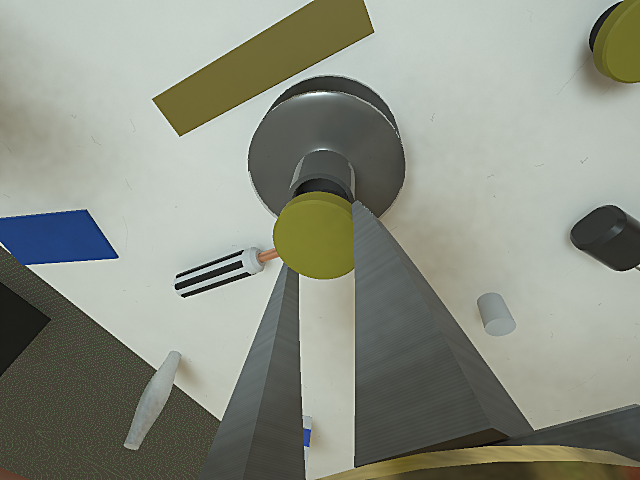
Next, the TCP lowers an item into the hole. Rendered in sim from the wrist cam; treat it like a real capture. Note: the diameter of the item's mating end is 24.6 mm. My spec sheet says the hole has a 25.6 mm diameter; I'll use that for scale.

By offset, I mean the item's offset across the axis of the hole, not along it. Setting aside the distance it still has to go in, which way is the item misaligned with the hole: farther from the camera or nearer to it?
Nearer
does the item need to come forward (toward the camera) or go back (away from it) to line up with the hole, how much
back, 1.2 mm
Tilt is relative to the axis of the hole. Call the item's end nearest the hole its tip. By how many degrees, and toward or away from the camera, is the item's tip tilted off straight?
5 degrees, away from the camera.
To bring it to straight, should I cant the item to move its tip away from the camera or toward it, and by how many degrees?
Tip toward the camera, 5°
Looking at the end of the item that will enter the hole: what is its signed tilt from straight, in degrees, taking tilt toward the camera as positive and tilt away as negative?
-5°
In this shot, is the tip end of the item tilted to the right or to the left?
It's tilted to the right.
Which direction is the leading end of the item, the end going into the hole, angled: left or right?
right
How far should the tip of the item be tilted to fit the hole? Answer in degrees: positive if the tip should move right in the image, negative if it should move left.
-5°
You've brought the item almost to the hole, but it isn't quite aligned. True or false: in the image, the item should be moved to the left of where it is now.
True
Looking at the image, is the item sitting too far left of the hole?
No
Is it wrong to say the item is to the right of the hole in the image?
No
